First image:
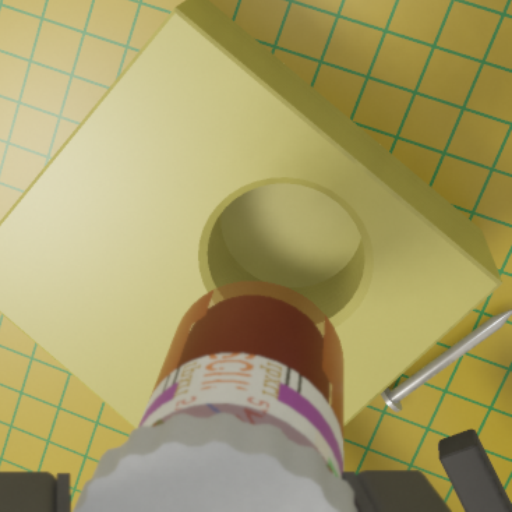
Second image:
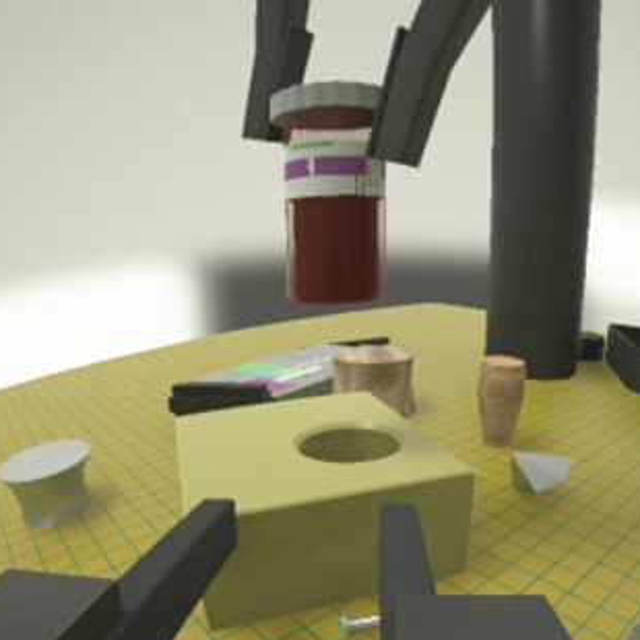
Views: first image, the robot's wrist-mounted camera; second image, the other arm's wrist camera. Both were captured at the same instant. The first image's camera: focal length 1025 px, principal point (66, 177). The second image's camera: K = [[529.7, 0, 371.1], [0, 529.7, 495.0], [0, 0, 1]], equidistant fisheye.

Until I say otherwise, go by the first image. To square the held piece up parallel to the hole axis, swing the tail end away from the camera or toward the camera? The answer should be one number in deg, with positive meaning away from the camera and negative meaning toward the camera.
0
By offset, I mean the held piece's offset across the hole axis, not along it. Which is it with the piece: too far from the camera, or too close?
Too far from the camera, 1.8 mm.
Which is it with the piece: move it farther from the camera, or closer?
Move it closer to the camera, 1.8 mm.
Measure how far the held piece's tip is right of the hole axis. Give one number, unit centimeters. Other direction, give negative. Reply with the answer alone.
-0.15
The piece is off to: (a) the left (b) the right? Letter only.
a
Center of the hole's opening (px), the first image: (284, 260)
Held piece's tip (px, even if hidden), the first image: (256, 357)
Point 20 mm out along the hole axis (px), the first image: (277, 298)
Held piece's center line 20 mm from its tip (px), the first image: (245, 418)
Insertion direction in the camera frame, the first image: [0.26, -0.26, 0.93]
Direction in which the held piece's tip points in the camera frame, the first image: [0.26, -0.26, 0.93]
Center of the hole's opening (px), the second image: (349, 440)
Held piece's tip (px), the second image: (337, 299)
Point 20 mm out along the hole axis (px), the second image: (347, 374)
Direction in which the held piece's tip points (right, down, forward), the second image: [0.01, 0.89, 0.46]
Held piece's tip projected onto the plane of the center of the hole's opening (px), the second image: (341, 440)
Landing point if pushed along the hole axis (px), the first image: (274, 267)
